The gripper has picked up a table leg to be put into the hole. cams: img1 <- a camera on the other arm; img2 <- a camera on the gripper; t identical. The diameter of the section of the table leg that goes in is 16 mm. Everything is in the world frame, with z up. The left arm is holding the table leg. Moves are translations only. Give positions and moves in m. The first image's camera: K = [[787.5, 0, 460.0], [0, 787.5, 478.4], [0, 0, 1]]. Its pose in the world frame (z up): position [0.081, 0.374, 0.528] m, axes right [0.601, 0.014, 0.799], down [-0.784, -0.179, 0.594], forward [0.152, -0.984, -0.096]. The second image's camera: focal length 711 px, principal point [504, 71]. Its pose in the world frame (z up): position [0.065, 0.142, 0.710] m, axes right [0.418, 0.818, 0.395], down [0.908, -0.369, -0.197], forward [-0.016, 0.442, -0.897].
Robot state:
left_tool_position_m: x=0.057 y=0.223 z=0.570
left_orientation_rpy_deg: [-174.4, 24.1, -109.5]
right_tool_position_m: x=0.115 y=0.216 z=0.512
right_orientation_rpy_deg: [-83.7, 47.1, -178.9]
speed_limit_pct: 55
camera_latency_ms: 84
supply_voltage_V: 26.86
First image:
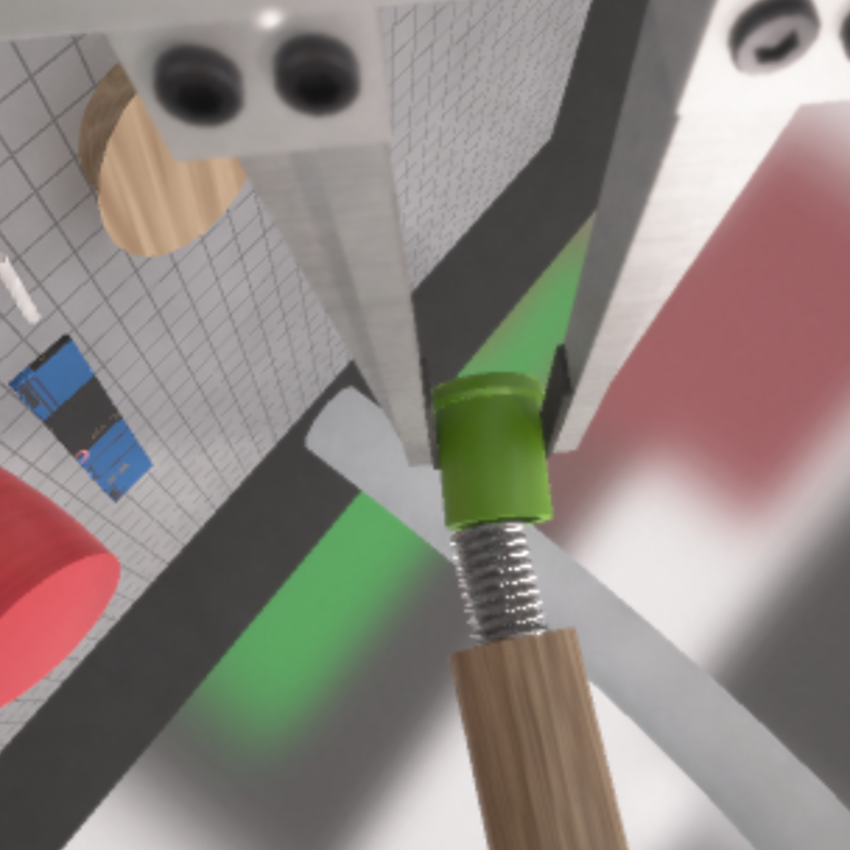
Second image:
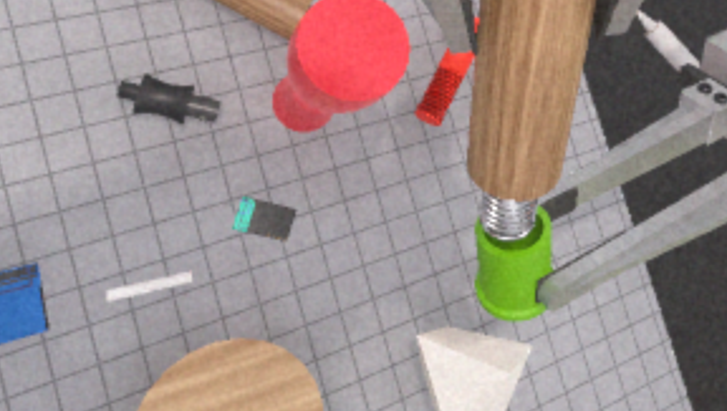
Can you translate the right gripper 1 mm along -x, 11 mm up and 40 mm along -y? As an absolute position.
x=0.114 y=0.176 z=0.523
